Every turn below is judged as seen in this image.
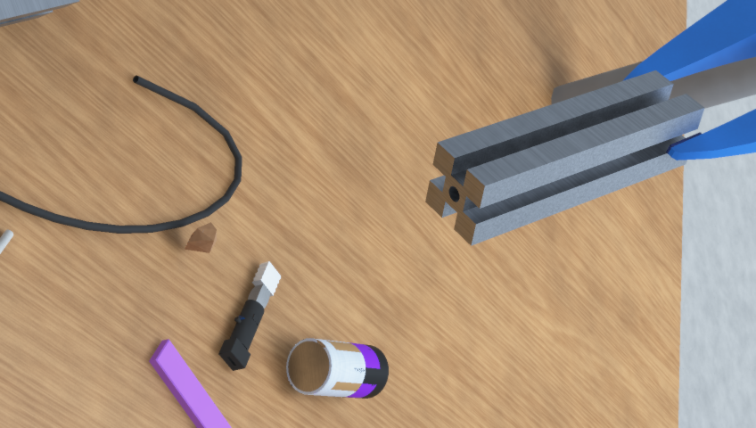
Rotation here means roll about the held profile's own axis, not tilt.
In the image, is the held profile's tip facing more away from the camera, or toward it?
Toward
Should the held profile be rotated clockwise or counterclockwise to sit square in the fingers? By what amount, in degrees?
Clockwise, 12°
